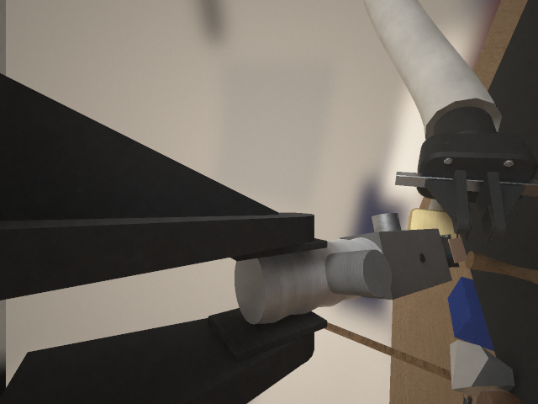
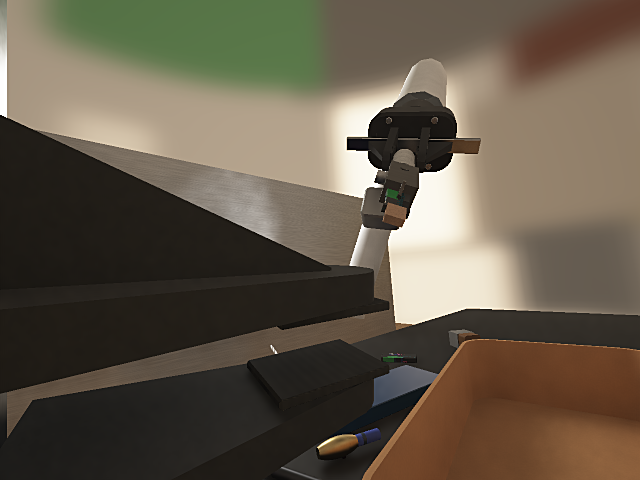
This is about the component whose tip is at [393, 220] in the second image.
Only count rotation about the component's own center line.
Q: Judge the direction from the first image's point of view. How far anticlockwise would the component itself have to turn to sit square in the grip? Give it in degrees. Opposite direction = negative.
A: -15
